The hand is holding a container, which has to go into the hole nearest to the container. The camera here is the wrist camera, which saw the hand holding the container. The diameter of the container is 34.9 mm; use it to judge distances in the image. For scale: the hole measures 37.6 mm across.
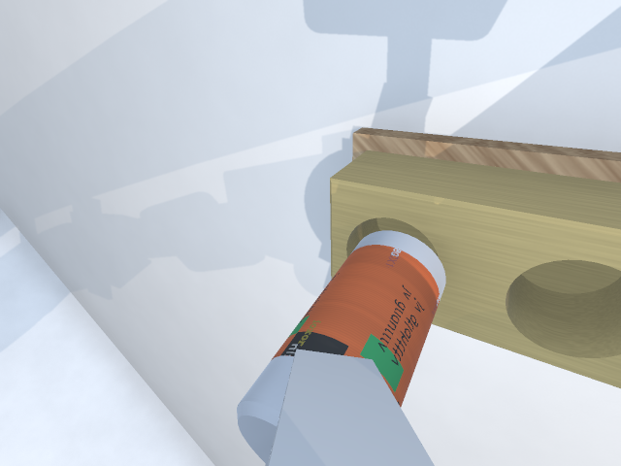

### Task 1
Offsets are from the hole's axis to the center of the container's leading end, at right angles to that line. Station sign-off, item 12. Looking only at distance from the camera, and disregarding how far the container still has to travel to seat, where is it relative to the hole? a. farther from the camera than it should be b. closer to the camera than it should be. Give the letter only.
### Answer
b

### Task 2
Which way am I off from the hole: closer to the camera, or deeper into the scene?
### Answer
Closer to the camera.

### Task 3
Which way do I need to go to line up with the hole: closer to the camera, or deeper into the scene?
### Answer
Deeper into the scene.

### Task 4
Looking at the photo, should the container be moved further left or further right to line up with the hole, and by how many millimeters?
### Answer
Further left, 3.9 mm

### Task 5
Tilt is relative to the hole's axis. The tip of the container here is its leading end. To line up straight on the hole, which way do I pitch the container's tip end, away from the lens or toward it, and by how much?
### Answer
Away from the lens, 5.0°

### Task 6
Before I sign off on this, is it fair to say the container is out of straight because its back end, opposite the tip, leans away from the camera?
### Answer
Yes
